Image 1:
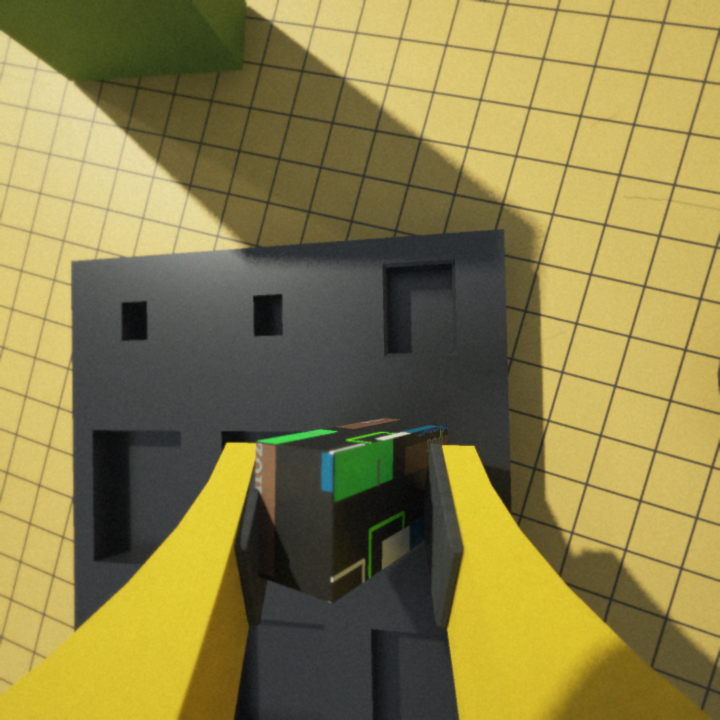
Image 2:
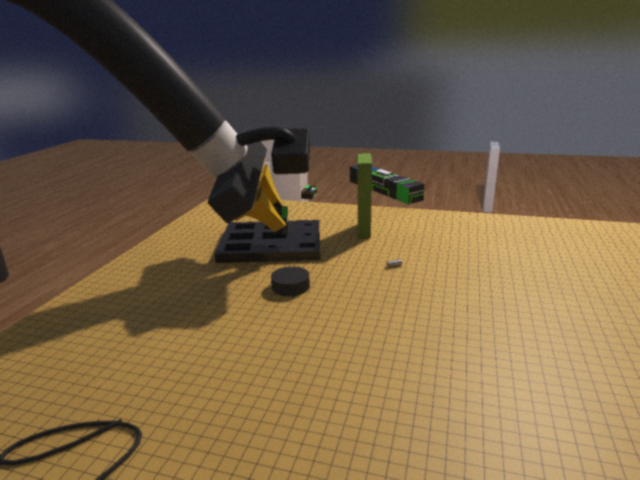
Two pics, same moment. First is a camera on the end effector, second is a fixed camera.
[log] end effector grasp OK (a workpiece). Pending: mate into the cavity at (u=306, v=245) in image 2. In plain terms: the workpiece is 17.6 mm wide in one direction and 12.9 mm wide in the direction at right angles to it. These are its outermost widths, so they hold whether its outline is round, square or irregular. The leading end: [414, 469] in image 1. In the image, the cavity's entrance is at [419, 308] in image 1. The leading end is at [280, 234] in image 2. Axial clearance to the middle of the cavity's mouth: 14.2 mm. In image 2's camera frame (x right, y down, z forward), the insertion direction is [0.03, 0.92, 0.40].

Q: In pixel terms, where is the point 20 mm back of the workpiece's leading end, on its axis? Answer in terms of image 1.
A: [352, 493]
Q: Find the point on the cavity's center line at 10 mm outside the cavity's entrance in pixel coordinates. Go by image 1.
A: [415, 302]
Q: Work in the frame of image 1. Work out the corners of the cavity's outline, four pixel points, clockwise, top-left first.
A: [385, 266], [451, 262], [453, 352], [387, 353]
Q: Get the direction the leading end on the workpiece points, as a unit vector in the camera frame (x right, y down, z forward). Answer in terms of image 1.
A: [0.55, 0.01, 0.83]
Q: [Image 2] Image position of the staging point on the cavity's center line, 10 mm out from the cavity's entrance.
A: [306, 237]
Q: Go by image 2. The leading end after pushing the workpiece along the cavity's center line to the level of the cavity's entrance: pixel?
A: [281, 245]
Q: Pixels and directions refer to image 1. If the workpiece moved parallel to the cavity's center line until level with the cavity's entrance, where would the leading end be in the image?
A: [420, 454]
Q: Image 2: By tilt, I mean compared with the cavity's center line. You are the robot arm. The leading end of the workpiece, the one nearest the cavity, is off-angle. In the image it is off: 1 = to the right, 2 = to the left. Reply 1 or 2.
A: 2
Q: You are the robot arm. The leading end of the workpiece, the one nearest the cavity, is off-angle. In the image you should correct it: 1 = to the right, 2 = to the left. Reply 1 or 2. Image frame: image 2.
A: 1
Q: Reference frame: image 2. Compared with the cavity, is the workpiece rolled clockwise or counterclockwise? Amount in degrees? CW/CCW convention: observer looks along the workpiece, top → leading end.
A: 2° clockwise
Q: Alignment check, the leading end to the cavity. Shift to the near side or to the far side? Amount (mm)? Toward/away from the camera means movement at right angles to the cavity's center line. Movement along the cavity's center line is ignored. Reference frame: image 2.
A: 2.3 mm to the near side
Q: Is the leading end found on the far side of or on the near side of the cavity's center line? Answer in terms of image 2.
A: Far side
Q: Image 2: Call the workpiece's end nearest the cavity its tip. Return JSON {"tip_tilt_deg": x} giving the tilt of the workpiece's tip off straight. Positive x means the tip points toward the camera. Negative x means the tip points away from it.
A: {"tip_tilt_deg": 22}
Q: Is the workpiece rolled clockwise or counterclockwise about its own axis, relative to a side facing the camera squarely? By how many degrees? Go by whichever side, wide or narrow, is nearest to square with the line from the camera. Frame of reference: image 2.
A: Can't tell exactly from this view: somewhere between 24° clockwise and 8° counterclockwise. I'd look again from closer, or from another side.
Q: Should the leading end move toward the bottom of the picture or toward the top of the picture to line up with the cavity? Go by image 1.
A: Up
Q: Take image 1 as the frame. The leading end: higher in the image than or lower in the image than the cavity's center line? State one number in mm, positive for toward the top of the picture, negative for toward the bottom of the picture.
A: -30.8
